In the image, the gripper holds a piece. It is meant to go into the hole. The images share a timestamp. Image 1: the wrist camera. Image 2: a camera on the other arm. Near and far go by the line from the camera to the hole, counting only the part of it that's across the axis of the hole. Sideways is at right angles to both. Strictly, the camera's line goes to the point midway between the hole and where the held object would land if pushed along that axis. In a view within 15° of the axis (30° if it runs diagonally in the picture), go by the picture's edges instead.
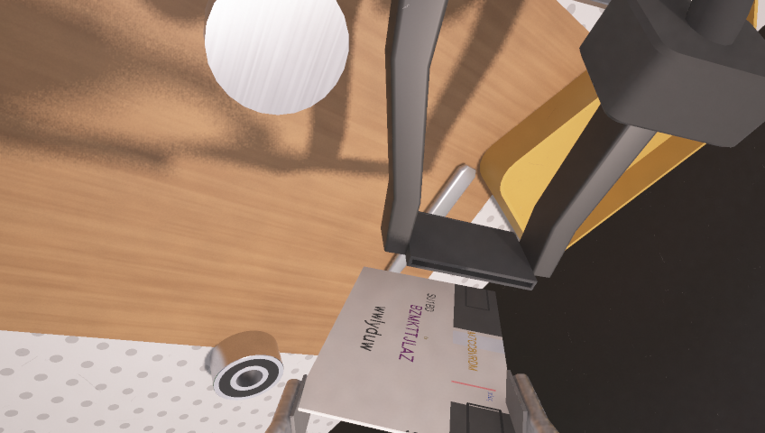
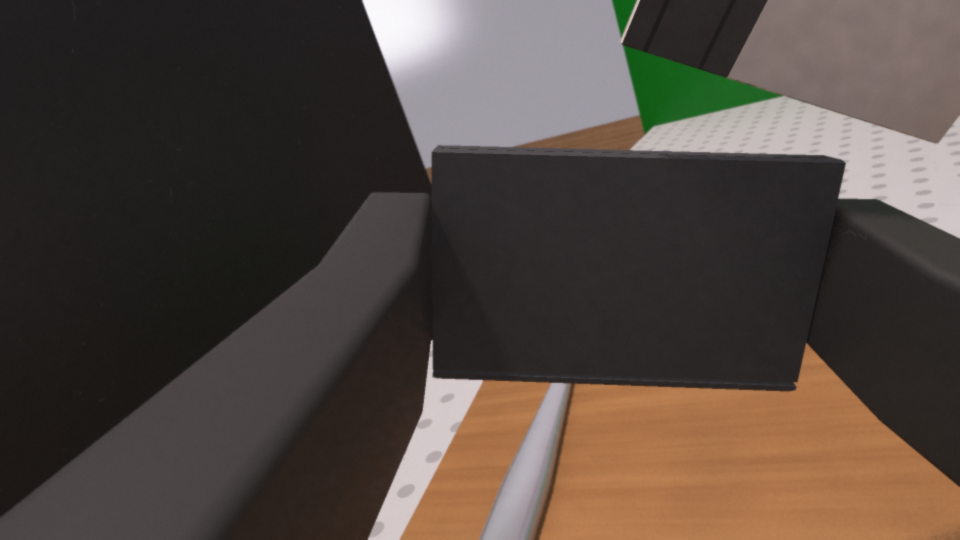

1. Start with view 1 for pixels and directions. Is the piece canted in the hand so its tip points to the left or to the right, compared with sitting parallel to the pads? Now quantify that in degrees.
right, 8°
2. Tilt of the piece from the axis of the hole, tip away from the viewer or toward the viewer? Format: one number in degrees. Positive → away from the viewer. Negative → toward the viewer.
20
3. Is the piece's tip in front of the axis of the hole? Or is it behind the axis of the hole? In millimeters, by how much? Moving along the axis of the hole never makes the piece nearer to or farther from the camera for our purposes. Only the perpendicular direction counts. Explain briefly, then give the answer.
View 1: tip at (428, 279), hole at (473, 274)
View 2: tip at (789, 97), hole at (632, 152)
Let g be the gap along the axis, d the offset away from view 1's camera, and s the offset to the right in view 1
s ≈ -18.8 mm
In view 1 it looks -3.0 mm out along the axis: 0.69 g + 0.72 d + 0.05 s = -3.0
In view 2 it looks 8.7 mm out along the axis: 0.99 g + 0.08 d - 0.08 s = 8.7
Solving: g = 8.1 mm, d = -10.7 mm
So: in front, 10.7 mm
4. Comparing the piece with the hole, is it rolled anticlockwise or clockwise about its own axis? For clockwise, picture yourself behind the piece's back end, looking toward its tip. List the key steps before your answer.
Across its tip, its midline runs from (367, 267) to (491, 291)
Matched to the hole, that would run from (369, 258) to (488, 301)
So it's rolled about 10° anticlockwise
So: anticlockwise
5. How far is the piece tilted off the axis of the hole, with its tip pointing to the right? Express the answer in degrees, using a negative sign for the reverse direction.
7
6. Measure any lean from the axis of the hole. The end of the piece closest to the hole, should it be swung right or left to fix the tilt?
It should be swung left.
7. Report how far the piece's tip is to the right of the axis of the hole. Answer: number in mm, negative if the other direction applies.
-18.8
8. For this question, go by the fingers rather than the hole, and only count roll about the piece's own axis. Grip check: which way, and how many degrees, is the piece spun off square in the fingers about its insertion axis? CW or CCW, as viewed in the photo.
CW 10°
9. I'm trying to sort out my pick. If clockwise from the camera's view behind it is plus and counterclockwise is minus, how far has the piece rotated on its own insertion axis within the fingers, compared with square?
10°
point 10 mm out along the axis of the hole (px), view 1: (478, 290)
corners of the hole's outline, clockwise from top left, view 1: (413, 259), (533, 283), (530, 288), (411, 264)
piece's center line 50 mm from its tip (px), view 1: (416, 347)
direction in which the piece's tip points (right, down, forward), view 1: [0.16, -0.29, 0.94]
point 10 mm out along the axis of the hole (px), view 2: (640, 80)
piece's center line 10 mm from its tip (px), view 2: (832, 26)
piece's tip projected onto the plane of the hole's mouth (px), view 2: (779, 155)
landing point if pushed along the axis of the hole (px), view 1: (425, 266)
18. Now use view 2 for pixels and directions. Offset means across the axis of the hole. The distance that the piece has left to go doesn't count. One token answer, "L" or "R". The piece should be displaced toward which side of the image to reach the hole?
L
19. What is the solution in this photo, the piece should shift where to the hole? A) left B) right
A
